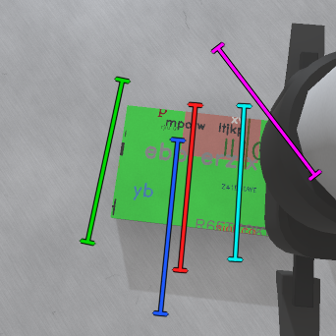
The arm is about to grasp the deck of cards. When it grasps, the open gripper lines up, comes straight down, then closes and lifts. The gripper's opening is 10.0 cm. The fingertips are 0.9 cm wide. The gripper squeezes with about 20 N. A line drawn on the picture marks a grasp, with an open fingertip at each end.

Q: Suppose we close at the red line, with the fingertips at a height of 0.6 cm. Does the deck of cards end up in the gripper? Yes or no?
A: Yes
